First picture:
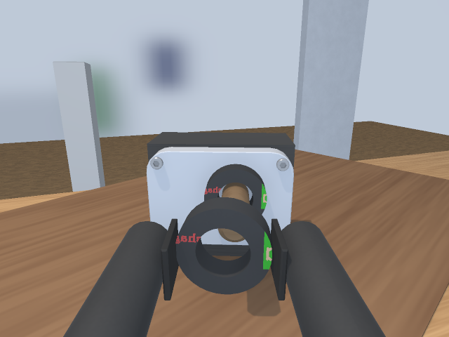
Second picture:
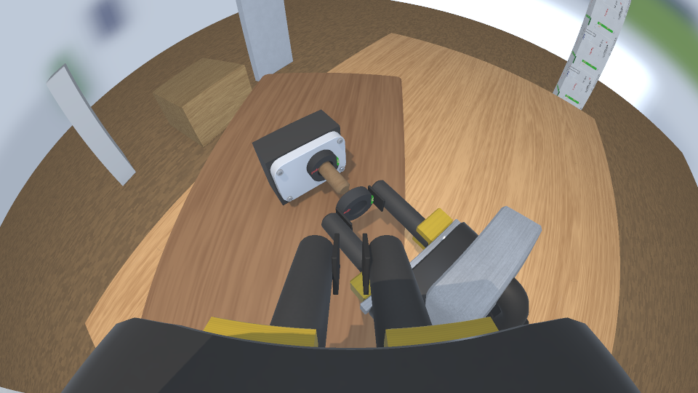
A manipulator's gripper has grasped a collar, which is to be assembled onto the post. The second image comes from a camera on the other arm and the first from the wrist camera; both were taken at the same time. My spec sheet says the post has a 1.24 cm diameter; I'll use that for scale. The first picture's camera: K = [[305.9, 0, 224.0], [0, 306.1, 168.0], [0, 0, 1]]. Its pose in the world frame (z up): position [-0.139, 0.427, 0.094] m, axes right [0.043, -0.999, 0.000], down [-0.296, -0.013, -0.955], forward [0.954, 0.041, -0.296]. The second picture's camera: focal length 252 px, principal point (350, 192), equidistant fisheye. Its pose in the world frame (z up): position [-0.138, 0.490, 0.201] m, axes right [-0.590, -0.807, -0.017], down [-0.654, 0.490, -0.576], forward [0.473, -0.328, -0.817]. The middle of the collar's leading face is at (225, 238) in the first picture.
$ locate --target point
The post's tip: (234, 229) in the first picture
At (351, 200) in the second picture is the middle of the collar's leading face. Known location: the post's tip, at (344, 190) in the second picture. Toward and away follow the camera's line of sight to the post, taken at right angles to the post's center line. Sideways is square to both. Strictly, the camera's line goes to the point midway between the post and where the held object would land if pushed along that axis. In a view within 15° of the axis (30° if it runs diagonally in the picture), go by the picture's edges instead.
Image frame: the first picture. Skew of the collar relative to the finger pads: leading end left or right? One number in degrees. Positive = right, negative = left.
6
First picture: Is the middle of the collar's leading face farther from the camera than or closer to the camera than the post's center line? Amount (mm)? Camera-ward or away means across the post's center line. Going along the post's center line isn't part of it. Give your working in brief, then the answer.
The first picture: leading end at (225, 238), post at (234, 229)
The second picture: leading end at (351, 200), post at (344, 190)
Let g be the gap along the axis, d the offset away from the first picture's camera, and s the offset to the right in the first picture
s ≈ -2.8 mm
In the first picture it looks 2.6 mm out along the axis: 0.48 g + 0.88 d + 0.02 s = 2.6
In the second picture it looks 9.0 mm out along the axis: 0.87 g + 0.45 d + 0.19 s = 9.0
Solving: g = 13.1 mm, d = -4.1 mm
=> closer, 4.1 mm
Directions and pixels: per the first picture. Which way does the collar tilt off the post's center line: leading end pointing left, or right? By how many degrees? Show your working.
Leading end at (225, 238)
10 mm back along its center line: (222, 256)
If it were straight, that would be at (224, 256)
The difference has a component of 2.3 px left
At about 3.56 px/mm, that's 2.3 / 3.56 = 0.6 mm
Its rear end leans asin(0.6 / 10) = 3° that way, so its leading end points right
=> right, 3 deg
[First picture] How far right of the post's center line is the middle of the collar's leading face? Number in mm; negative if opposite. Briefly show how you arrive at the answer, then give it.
Leading end at (225, 238), post at (234, 229)
Gap along the axis ≈ 13.1 mm
Pushed straight on, it lands at (227, 219)
Its miss has a component of 7.8 px left
Scale that way ≈ 2.82 px/mm
Offset = 7.8 / 2.82 = 2.8 mm
=> -2.8
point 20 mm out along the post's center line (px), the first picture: (233, 263)
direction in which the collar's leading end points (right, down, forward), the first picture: [0.11, -0.29, 0.95]
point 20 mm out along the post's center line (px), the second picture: (360, 207)
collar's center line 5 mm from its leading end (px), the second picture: (355, 204)
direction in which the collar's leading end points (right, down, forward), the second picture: [-0.54, -0.68, 0.50]
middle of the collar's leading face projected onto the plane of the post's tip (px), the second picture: (341, 188)
